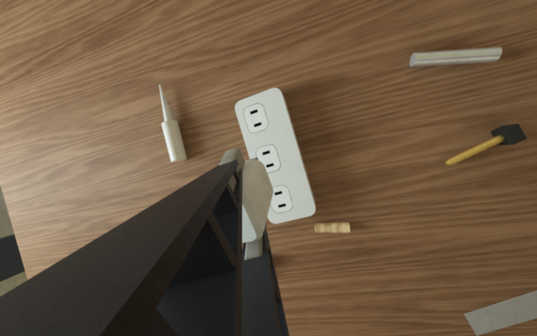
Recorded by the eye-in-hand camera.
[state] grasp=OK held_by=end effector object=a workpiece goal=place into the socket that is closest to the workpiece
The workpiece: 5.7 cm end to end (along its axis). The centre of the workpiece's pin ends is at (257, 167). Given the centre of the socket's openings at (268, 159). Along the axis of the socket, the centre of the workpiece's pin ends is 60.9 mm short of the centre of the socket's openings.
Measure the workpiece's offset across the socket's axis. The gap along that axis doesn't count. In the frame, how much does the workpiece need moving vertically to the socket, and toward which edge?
2.4 mm, toward the top edge
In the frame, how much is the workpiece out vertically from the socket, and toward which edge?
2.4 mm, toward the bottom edge
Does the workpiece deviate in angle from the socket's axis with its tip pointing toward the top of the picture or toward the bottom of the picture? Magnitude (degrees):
Up, 21 degrees
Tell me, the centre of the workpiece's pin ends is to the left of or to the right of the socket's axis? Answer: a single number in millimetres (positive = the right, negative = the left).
5.0
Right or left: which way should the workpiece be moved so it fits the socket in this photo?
left
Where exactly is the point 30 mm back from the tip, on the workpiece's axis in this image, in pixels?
(245, 191)
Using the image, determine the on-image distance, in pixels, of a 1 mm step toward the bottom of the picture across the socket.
1.0
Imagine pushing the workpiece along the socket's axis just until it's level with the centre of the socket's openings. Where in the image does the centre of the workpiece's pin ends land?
(273, 161)
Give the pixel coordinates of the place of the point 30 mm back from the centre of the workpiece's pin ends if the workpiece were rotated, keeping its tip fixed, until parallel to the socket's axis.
(242, 172)
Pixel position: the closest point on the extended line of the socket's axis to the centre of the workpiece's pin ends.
(249, 163)
